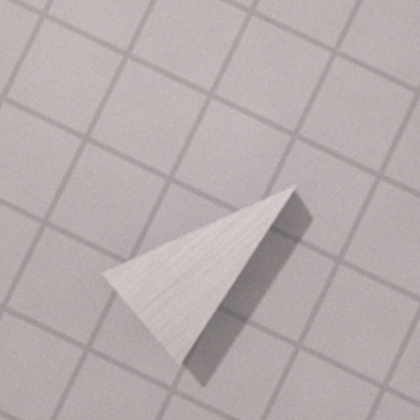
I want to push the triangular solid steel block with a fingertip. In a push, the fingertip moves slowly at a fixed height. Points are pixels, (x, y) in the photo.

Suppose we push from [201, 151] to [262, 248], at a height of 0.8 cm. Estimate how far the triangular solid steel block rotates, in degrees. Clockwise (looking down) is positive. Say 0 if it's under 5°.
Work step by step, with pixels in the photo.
In the photo, it goes mostly down.
The center of mass is at [194, 271].
The push's line passes right of the center of mass.
Pushing down, right of the center of mass, turns it clockwise.
Answer: 33
